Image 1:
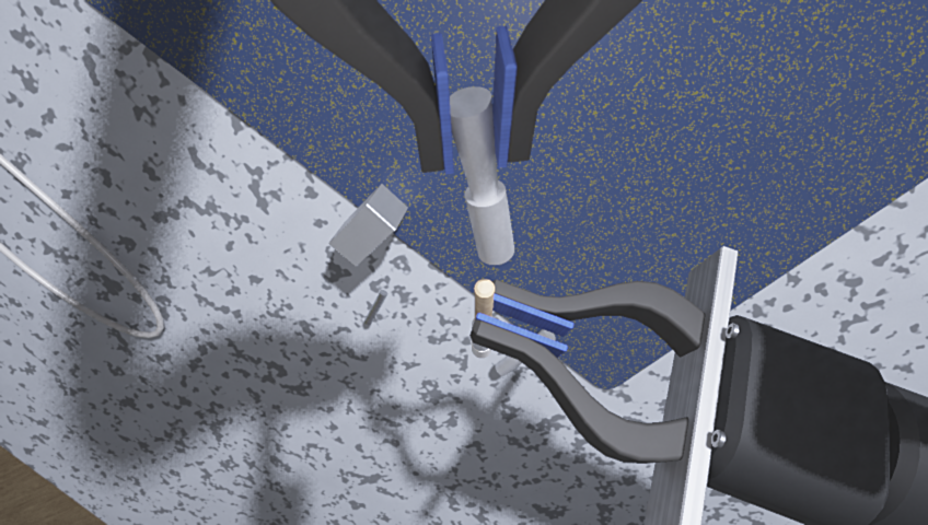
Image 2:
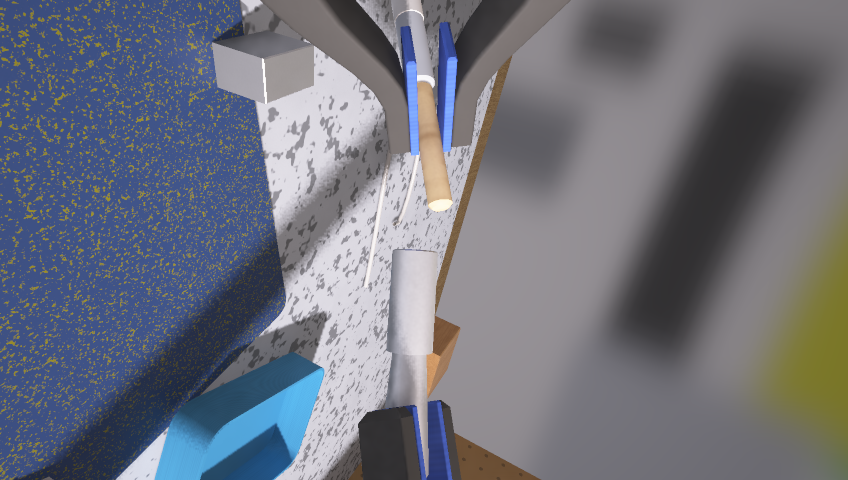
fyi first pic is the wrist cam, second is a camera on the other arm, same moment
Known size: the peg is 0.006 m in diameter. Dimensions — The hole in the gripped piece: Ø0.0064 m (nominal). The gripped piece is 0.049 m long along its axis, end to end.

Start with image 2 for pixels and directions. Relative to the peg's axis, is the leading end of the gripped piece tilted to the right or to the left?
Right

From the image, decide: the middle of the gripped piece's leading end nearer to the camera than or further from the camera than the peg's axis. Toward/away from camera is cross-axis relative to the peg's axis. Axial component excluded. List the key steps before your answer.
Image 2: leading end at (415, 250), peg at (440, 207)
Image 1: leading end at (496, 251), peg at (484, 287)
Let g be the gap along the axis, d the offset away from image 2's camera, and s the offset to the right in image 2
s ≈ -7.6 mm
In image 2 it looks 8.8 mm out along the axis: 0.93 g + 0.37 d + 0.01 s = 8.8
In image 1 it looks 2.8 mm across the axis (right is positive): -0.98 d - 0.21 s = 2.8
Solving: g = 10.0 mm, d = -1.2 mm
Answer: Nearer

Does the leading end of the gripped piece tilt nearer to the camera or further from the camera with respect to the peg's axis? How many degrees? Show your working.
If it were straight, the gripped piece would be seen about 73° from end-on
It's seen about 86° from end-on
Its rear end leans 86 - 73 = 13° further from the camera, so its leading end points nearer to the camera
Answer: Nearer, 13°

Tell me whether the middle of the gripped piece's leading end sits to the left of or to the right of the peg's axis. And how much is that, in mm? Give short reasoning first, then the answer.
Leading end at (415, 250), peg at (440, 207)
Gap along the axis ≈ 10.1 mm
Pushed straight on, it lands at (409, 210)
Its miss has a component of 31.6 px to the left
Scale that way ≈ 4.16 px/mm
Offset = 31.6 / 4.16 = 7.6 mm
Answer: Left, 7.6 mm
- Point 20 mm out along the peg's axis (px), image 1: (486, 258)
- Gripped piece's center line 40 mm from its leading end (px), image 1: (474, 136)
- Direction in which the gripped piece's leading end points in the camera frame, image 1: [0.18, 0.65, 0.74]
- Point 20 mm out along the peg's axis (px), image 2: (454, 288)
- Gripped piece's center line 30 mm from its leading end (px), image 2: (407, 383)
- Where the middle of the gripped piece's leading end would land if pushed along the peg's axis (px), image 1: (494, 266)
